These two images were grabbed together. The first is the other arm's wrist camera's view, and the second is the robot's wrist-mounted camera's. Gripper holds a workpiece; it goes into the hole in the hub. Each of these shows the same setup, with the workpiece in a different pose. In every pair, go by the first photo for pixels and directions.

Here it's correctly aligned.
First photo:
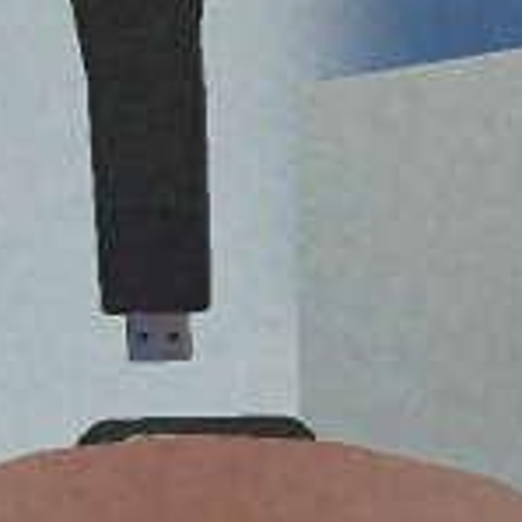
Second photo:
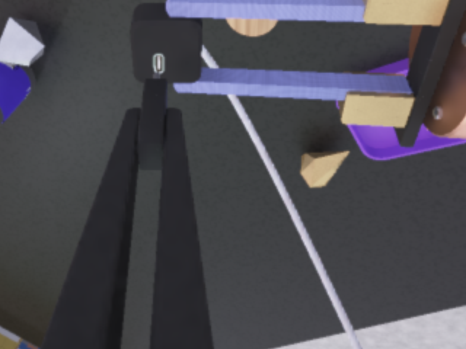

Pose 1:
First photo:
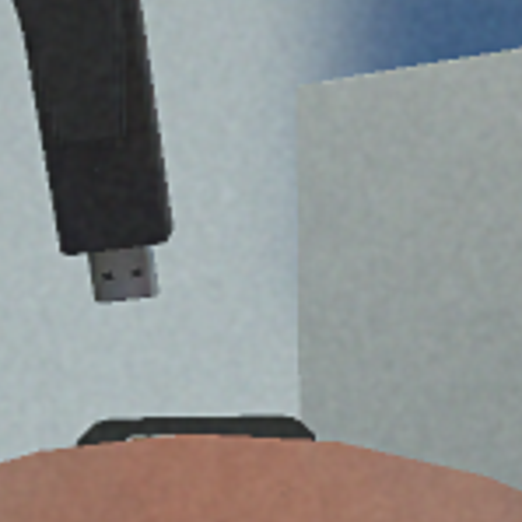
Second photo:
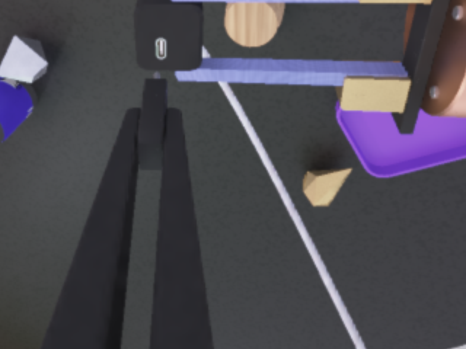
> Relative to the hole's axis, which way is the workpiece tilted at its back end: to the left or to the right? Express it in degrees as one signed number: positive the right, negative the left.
-5.7
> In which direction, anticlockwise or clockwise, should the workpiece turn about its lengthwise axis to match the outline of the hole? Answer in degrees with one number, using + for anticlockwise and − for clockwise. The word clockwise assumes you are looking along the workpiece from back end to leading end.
0.0
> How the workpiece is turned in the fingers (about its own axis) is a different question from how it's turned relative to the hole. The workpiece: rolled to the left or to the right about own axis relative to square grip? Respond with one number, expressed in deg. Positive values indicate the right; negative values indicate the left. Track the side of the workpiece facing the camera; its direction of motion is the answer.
0.0
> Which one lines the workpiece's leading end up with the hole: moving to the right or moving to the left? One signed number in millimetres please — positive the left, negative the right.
-4
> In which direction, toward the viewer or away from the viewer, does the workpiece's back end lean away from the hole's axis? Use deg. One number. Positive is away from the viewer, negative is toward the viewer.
0.4
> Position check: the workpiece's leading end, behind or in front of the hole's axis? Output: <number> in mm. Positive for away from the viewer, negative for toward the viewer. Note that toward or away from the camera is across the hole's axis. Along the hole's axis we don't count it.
1
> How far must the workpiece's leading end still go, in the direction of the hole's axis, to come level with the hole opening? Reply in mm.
19 mm

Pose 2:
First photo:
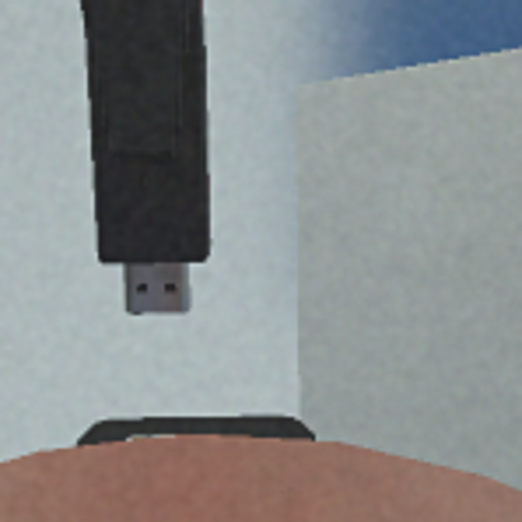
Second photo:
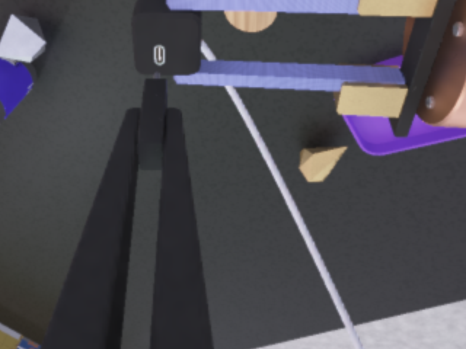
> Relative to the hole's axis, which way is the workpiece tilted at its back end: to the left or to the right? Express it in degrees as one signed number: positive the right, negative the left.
0.3
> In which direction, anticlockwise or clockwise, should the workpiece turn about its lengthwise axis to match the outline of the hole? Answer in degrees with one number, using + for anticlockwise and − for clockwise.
0.0
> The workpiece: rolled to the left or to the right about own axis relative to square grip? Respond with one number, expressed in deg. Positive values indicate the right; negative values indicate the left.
0.0
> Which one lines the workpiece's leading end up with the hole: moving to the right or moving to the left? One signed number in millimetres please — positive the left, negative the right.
0
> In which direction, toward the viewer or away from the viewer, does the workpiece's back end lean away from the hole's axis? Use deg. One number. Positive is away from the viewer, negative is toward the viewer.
0.0
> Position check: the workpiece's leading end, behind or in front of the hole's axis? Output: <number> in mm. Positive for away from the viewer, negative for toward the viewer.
0
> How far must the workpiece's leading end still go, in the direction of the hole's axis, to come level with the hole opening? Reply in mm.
17 mm
